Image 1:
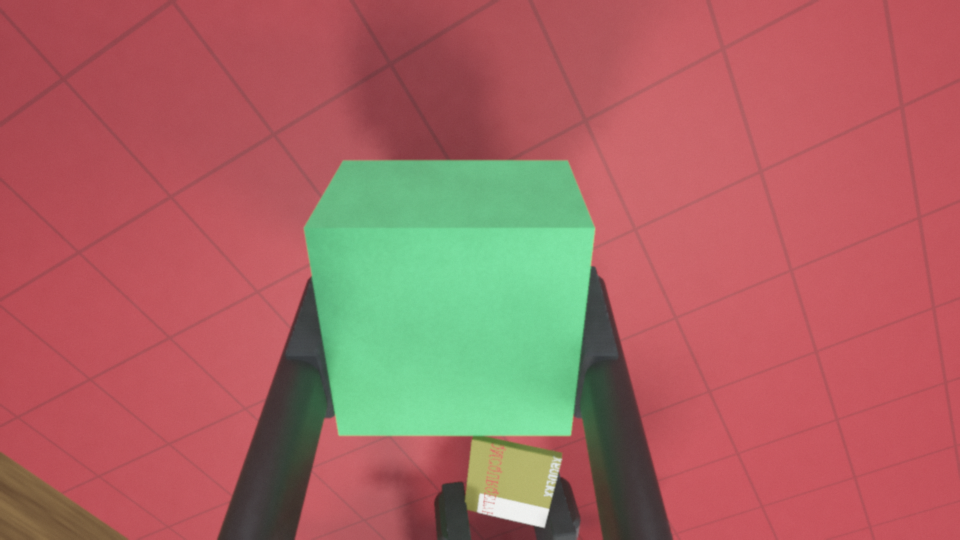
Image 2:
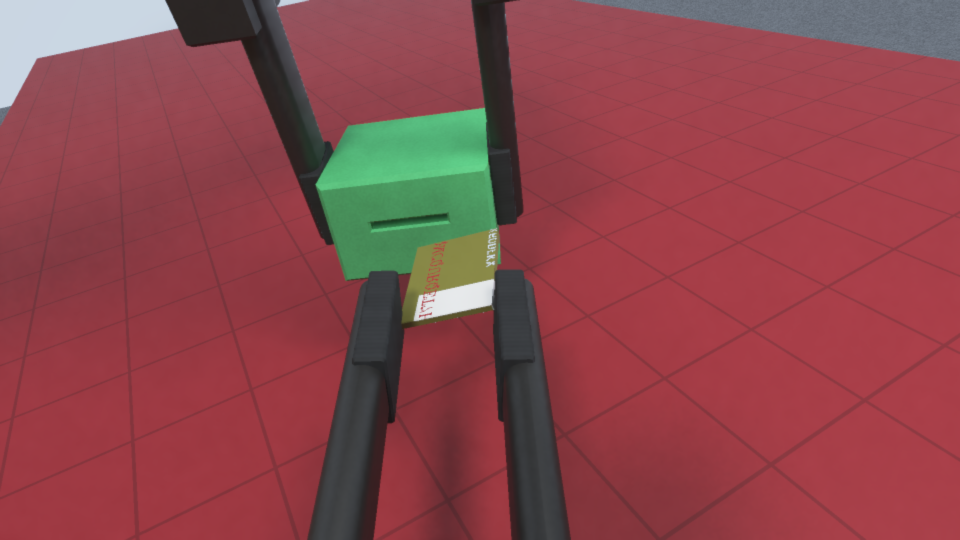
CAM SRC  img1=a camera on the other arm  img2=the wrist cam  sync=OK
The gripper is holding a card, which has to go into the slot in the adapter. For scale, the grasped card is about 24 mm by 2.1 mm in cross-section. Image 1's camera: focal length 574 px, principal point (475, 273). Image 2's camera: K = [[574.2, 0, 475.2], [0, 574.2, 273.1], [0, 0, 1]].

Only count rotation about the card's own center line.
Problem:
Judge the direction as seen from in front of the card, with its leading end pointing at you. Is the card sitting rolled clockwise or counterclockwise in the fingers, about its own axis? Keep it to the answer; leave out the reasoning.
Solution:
clockwise
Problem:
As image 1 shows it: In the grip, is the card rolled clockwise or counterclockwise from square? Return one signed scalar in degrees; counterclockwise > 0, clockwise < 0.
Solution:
-19
